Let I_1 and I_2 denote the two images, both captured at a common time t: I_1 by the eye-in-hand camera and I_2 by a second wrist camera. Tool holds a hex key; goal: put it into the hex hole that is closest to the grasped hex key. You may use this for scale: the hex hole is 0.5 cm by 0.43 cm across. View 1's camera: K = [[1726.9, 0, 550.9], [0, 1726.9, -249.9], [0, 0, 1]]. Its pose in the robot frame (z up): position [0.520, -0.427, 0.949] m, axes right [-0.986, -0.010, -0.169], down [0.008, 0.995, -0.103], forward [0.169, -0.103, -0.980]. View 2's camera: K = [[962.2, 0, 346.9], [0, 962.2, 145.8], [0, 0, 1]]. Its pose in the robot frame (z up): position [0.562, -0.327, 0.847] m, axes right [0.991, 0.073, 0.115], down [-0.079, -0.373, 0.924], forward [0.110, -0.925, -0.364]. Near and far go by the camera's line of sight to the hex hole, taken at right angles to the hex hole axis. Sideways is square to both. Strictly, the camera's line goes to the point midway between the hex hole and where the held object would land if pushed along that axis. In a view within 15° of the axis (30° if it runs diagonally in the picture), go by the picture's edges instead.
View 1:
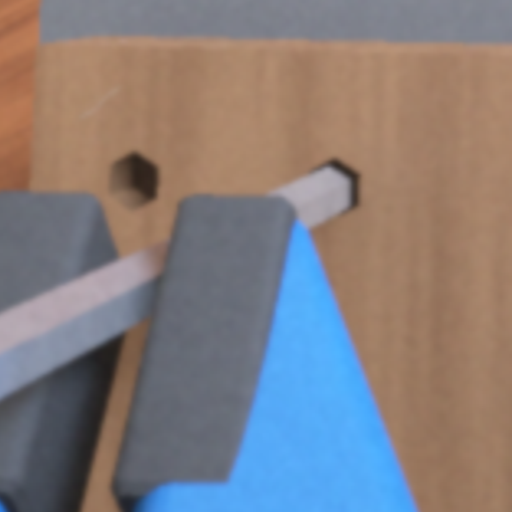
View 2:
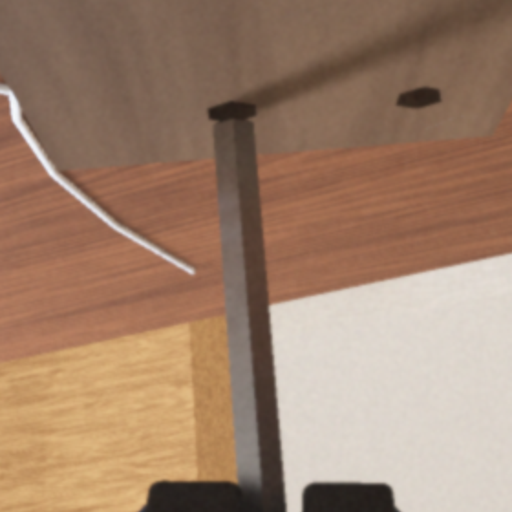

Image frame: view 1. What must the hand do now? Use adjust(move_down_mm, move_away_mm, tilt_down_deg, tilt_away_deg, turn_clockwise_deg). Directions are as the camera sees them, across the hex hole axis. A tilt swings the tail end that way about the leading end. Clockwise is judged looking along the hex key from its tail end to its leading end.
adjust(-0.1, 0.0, 0, 0, 0)
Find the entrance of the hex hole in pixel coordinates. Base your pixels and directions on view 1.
(334, 188)
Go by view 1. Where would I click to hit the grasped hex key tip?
(328, 192)
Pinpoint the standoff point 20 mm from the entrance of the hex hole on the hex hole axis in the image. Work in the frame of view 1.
(249, 230)
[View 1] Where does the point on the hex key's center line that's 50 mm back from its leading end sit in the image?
(41, 335)
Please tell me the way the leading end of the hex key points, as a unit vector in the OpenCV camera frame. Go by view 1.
[0.17, 0.10, 0.98]
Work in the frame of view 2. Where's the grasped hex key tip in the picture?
(233, 125)
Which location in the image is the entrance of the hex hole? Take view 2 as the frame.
(232, 112)
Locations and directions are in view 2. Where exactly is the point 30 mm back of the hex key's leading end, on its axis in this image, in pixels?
(261, 482)
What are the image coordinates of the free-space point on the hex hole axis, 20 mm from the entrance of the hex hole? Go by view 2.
(249, 335)
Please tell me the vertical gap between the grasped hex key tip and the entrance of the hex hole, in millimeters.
1 mm
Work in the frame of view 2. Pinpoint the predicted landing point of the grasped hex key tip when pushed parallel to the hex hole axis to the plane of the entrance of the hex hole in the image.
(232, 111)
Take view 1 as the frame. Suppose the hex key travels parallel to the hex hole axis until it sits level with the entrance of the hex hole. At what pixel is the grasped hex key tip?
(333, 189)
